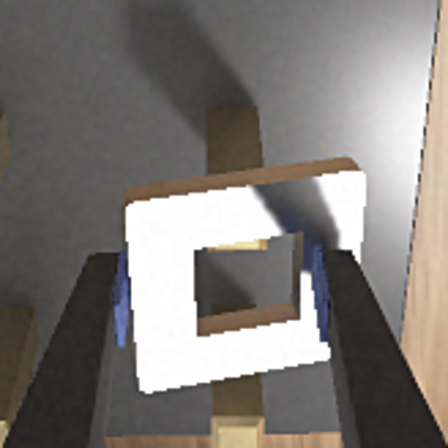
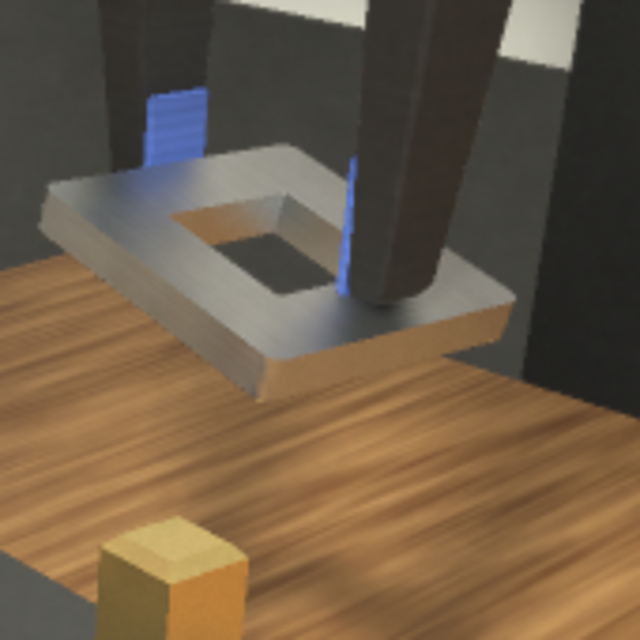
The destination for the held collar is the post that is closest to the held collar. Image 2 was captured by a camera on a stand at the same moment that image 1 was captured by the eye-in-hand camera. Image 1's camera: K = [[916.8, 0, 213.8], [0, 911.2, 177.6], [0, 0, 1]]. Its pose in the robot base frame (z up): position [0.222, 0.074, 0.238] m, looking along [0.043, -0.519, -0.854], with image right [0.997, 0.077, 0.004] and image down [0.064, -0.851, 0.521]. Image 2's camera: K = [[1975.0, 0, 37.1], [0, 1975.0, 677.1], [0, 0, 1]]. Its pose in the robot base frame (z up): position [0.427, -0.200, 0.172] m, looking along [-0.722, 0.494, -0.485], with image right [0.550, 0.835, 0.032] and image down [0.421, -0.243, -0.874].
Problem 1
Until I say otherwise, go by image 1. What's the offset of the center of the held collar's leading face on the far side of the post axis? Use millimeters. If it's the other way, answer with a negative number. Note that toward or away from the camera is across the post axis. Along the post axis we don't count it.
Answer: -13.8
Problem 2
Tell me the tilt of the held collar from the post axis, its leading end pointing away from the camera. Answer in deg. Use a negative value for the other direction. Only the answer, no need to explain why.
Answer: 0
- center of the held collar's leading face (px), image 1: (240, 268)
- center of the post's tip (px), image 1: (237, 230)
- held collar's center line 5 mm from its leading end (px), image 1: (247, 283)
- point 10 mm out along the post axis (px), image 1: (238, 255)
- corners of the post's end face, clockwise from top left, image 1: (214, 213), (259, 212), (258, 248), (215, 248)
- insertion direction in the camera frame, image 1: [0.00, -0.52, 0.85]
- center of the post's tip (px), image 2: (175, 538)
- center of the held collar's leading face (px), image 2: (270, 283)
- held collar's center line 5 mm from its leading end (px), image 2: (280, 248)
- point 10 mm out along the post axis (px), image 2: (180, 469)
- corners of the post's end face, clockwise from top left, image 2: (121, 534), (177, 516), (229, 542), (172, 561)
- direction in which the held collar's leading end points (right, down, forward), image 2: [-0.19, 0.76, 0.62]
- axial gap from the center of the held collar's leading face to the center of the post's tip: 33.0 mm
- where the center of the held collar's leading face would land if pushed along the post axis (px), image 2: (248, 514)
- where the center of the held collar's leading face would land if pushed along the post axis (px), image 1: (236, 181)
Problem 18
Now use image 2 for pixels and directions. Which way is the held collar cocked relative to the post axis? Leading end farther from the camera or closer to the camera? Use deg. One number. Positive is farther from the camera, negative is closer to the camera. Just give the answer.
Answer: +9
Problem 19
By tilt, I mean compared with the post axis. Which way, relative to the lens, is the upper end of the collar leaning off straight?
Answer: Toward the lens
